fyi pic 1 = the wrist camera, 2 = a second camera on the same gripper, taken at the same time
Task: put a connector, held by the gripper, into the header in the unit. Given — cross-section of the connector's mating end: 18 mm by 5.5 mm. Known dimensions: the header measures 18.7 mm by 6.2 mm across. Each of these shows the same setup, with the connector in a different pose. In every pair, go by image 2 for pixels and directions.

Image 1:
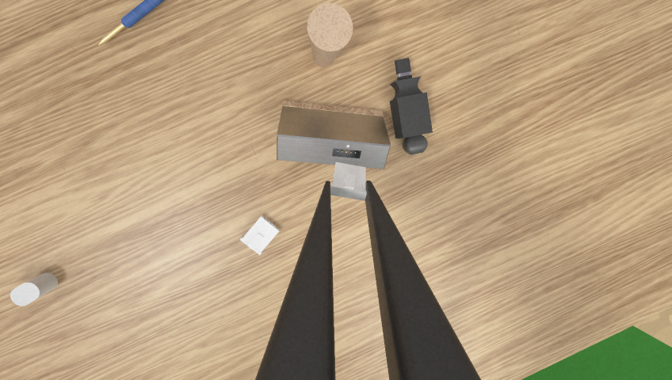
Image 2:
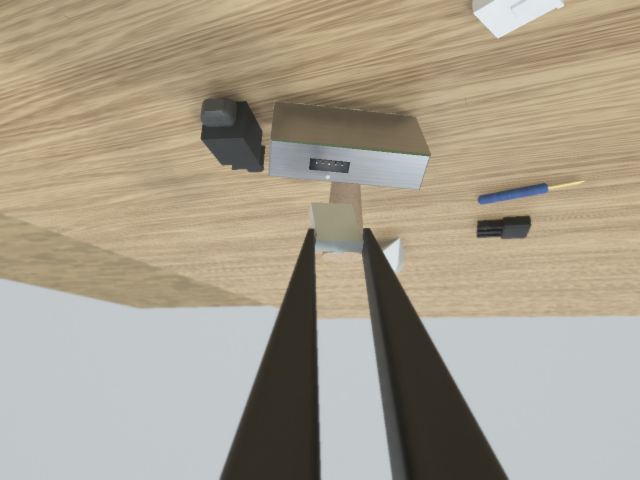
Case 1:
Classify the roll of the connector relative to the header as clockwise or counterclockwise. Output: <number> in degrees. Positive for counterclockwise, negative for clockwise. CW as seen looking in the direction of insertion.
-1.6
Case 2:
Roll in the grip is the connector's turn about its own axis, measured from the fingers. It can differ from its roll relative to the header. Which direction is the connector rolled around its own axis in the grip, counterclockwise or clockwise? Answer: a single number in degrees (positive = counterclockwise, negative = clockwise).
-8.4
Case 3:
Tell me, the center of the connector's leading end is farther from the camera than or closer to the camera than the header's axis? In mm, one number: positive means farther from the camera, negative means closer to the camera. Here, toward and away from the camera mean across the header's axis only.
6.1
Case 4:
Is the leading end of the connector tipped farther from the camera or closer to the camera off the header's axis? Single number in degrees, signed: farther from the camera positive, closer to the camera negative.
-2.9
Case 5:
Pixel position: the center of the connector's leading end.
(330, 207)
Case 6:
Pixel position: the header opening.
(329, 165)
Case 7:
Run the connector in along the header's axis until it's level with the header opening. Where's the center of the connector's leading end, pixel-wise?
(328, 177)
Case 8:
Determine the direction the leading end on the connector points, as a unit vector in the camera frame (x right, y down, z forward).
[-0.13, -0.68, 0.72]

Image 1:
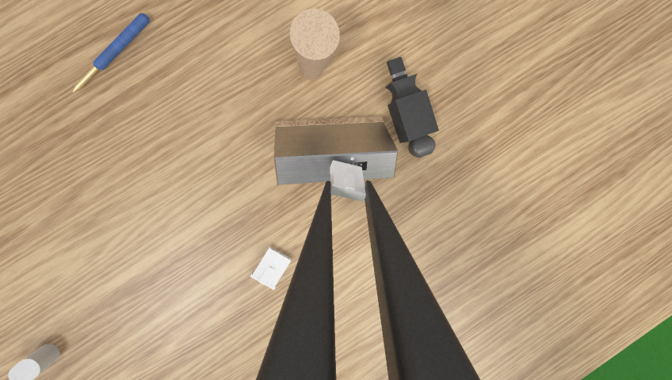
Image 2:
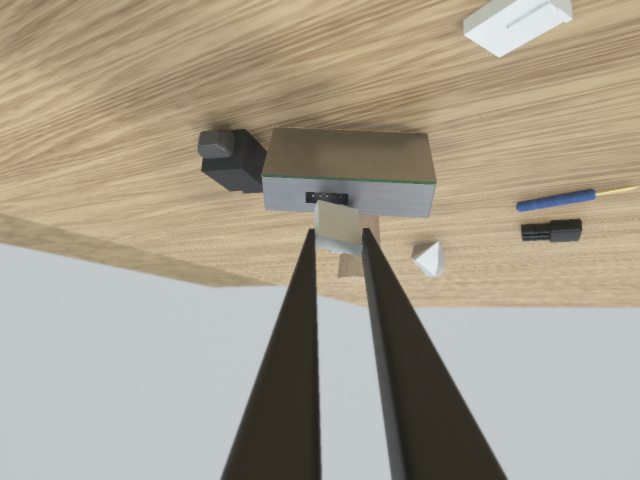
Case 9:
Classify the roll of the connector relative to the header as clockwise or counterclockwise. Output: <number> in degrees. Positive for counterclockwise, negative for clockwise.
-16.9
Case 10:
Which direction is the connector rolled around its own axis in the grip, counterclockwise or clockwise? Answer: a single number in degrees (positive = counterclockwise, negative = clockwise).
-16.9
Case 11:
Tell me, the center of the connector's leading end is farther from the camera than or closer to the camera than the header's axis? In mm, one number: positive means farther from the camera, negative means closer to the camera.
2.5
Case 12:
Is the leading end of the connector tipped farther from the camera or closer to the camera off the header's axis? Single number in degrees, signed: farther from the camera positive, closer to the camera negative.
3.3
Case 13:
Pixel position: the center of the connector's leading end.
(335, 209)
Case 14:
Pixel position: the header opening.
(326, 198)
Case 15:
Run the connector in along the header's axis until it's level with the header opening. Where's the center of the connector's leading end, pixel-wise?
(336, 203)
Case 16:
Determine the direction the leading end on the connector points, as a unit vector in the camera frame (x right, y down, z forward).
[-0.03, -0.65, 0.76]

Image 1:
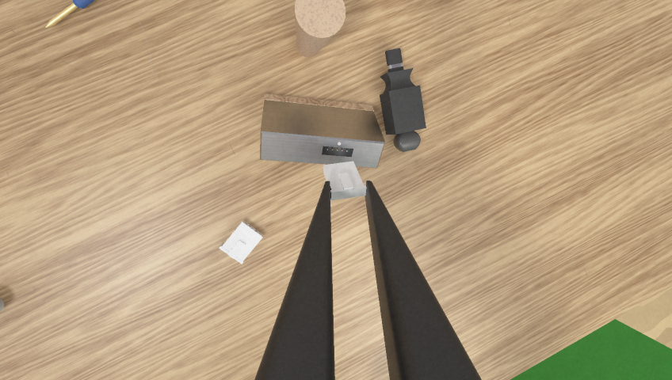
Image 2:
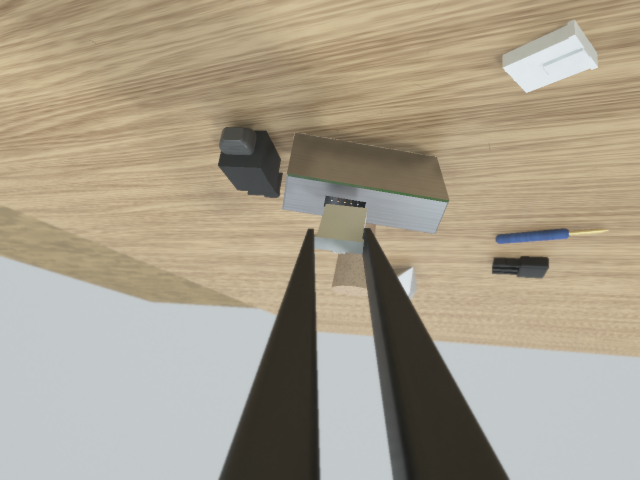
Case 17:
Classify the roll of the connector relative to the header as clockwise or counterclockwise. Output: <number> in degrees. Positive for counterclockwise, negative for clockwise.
8.8
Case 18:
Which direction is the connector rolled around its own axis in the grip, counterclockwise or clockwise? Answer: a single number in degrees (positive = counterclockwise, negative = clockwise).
-0.2
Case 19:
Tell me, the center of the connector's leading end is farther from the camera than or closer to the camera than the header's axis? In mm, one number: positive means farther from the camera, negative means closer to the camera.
-3.6
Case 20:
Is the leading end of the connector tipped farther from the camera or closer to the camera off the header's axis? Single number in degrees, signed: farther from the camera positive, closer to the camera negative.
1.6
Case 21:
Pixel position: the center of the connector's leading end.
(346, 210)
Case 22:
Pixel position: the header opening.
(344, 204)
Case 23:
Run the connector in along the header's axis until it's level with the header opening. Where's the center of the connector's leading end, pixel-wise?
(346, 197)
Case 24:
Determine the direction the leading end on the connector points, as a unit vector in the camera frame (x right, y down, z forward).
[0.17, -0.61, 0.77]

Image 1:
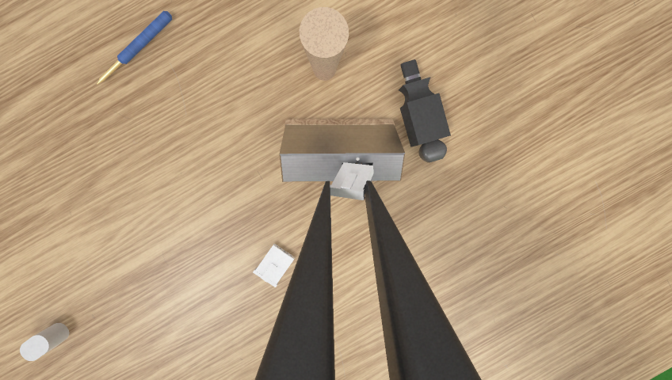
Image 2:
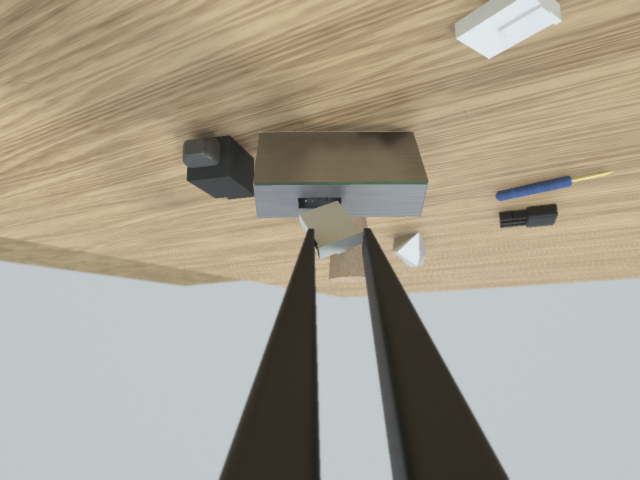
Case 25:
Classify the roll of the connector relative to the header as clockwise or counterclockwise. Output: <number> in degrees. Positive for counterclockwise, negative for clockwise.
6.4
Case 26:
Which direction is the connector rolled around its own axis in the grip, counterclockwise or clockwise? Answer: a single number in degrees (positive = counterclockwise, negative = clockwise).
7.4
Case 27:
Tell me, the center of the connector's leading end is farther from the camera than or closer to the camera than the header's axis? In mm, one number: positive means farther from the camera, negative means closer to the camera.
2.0
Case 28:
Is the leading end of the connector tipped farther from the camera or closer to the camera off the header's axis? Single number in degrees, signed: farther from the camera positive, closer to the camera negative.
4.9
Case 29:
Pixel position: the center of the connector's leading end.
(318, 211)
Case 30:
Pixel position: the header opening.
(319, 203)
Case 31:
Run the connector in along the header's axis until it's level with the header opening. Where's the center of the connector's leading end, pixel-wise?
(318, 206)
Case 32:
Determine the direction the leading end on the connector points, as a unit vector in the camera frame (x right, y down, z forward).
[-0.38, -0.59, 0.71]

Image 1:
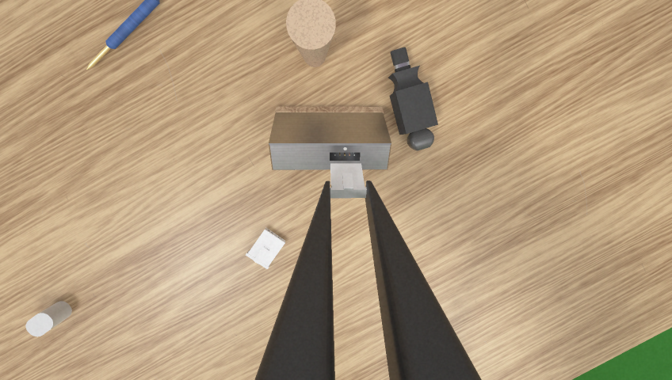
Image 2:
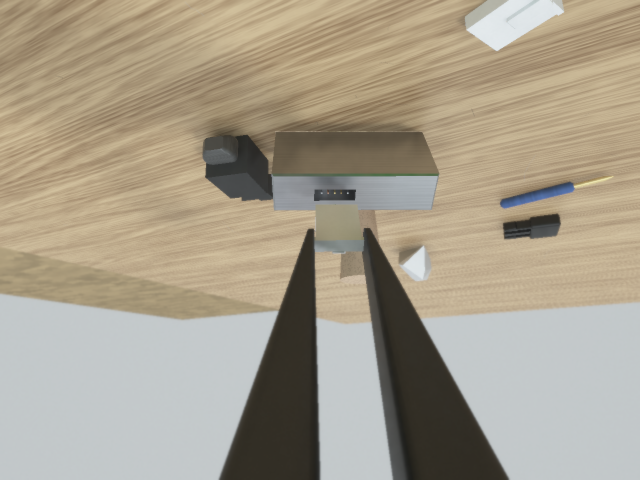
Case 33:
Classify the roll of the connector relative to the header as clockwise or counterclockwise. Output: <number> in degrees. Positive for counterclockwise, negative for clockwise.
0.0
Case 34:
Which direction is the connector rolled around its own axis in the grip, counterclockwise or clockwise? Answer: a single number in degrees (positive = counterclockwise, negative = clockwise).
-0.3
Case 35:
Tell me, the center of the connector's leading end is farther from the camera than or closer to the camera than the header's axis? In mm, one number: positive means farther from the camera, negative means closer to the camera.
0.0
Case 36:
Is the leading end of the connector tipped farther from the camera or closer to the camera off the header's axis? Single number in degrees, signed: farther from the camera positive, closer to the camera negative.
0.0
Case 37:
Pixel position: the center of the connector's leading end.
(336, 209)
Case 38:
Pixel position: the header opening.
(334, 195)
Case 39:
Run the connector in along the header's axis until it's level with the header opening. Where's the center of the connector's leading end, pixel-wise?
(334, 195)
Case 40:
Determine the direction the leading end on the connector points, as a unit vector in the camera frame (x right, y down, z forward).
[-0.02, -0.65, 0.76]
